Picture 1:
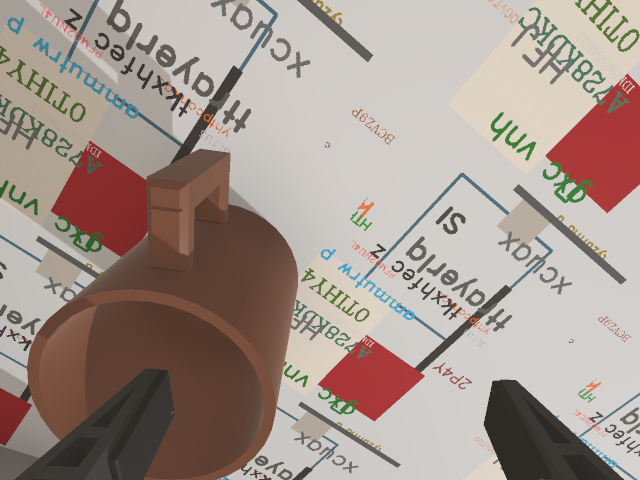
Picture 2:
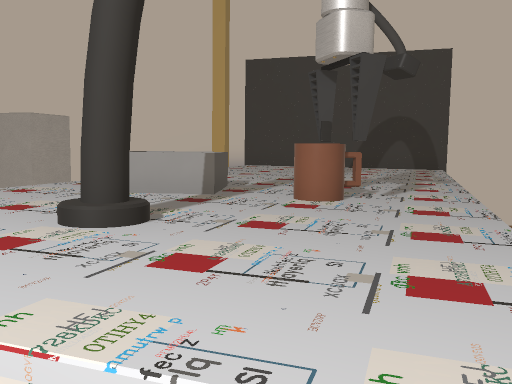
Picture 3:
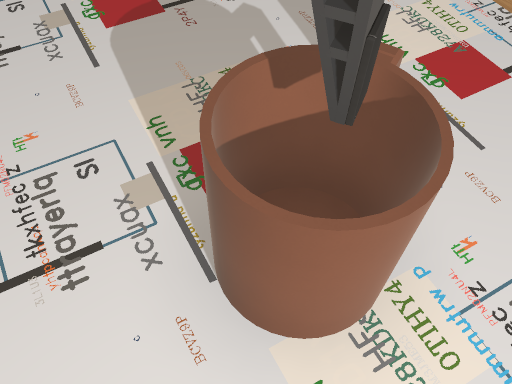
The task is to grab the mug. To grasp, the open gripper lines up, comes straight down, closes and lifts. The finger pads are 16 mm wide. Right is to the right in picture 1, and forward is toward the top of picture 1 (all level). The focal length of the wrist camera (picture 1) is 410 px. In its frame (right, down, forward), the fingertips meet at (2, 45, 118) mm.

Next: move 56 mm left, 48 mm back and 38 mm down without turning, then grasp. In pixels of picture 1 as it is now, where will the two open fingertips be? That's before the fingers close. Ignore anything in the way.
(90, 413) and (303, 420)

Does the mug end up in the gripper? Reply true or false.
false

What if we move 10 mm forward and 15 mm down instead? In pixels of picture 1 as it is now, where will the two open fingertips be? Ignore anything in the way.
(185, 332) and (475, 340)
